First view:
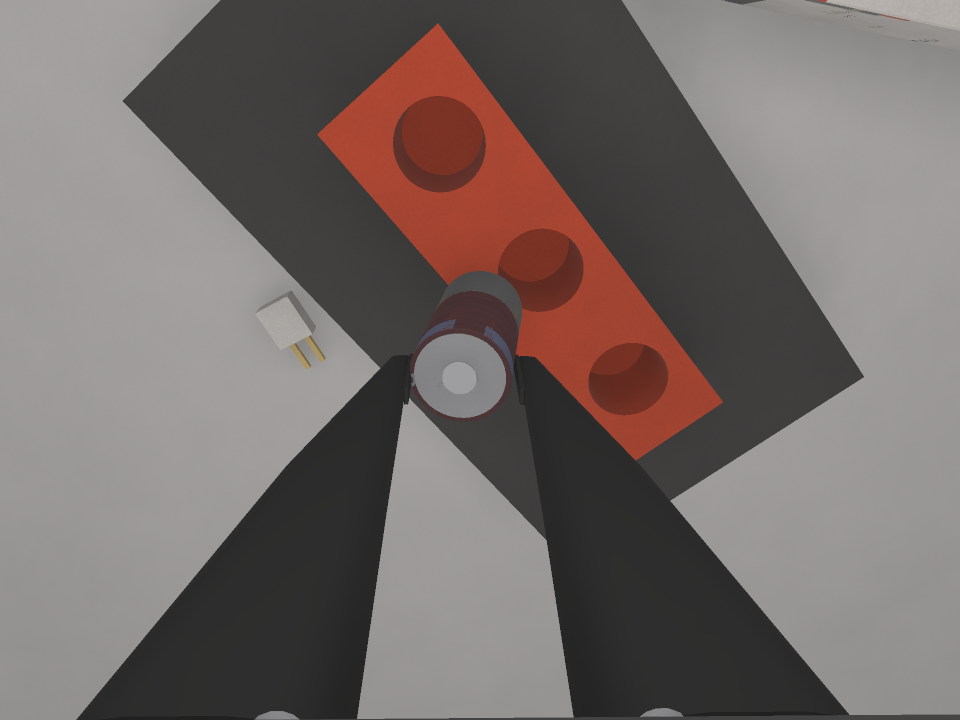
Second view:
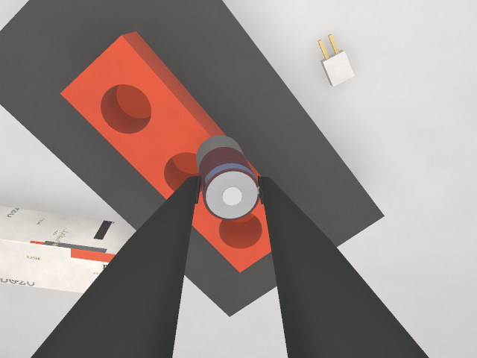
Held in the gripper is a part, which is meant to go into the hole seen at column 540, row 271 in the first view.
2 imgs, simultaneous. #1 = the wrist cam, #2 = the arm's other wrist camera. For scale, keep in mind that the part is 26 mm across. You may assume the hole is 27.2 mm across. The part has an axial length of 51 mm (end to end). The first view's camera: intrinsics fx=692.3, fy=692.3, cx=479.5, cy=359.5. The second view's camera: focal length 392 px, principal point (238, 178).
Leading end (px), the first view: (481, 310)
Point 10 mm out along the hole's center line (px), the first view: (544, 280)
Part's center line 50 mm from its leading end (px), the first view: (459, 376)
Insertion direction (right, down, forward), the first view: [-0.02, -0.40, 0.92]
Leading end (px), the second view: (219, 157)
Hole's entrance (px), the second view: (187, 174)
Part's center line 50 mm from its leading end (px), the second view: (232, 195)
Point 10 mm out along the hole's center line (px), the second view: (185, 181)
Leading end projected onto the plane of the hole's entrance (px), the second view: (219, 155)
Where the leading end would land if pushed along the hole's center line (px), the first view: (481, 306)
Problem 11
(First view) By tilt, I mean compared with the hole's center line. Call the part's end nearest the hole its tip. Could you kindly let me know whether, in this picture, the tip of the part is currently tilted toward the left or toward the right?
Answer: The tip is tilted toward the right.
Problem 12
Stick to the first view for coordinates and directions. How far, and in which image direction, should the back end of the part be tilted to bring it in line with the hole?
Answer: 8° to the right
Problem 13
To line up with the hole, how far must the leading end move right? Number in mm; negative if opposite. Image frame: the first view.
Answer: +20.9
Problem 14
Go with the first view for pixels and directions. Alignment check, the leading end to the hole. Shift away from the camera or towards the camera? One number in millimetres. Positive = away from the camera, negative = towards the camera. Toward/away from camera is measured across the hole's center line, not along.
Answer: -7.3
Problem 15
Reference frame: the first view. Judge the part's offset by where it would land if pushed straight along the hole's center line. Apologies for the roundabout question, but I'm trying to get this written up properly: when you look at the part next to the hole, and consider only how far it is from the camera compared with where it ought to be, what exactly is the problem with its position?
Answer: It's too far from the camera
